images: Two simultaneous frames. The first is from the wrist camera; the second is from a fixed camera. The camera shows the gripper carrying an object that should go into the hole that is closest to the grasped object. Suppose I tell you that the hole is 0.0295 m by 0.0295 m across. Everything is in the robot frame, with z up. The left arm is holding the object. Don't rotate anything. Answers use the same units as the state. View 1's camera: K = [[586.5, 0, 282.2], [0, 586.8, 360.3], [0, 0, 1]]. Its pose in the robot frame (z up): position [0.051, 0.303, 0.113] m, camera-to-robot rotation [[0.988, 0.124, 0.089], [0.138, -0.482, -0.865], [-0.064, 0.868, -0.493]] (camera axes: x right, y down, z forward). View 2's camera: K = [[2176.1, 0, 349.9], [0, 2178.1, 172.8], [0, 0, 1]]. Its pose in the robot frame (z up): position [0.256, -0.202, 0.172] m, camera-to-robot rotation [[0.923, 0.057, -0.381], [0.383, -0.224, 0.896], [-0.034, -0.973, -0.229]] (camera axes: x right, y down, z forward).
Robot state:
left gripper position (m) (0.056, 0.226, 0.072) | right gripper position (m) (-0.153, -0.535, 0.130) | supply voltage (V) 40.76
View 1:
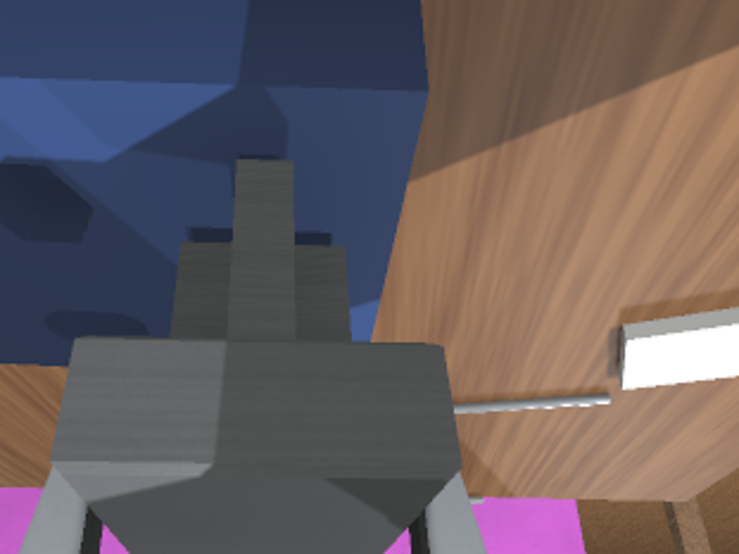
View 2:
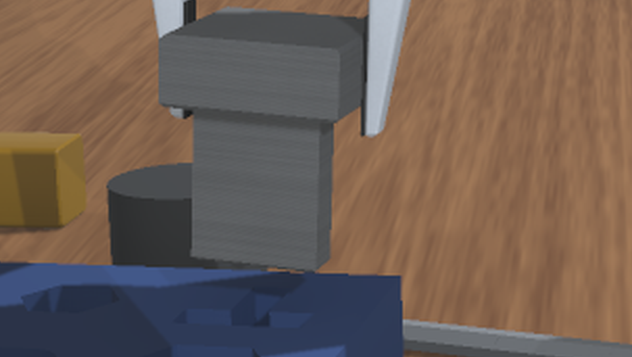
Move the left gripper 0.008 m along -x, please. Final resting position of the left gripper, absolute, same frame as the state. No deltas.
(0.048, 0.226, 0.072)
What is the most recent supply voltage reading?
40.76 V
